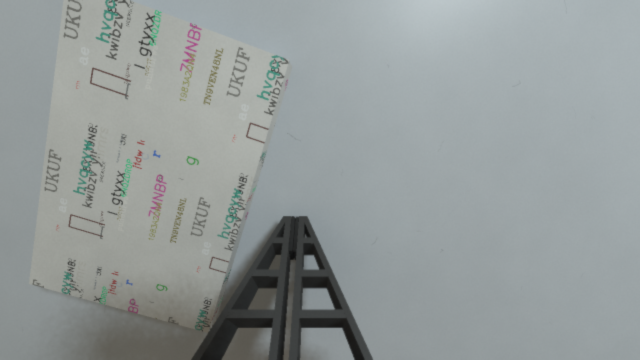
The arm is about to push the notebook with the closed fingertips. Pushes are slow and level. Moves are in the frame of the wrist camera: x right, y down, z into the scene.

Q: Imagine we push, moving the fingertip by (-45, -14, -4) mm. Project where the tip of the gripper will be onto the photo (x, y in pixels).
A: (203, 193)

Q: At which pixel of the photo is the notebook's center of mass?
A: (156, 179)

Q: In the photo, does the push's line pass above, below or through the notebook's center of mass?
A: Through it

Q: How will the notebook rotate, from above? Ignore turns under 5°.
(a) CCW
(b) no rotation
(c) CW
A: b
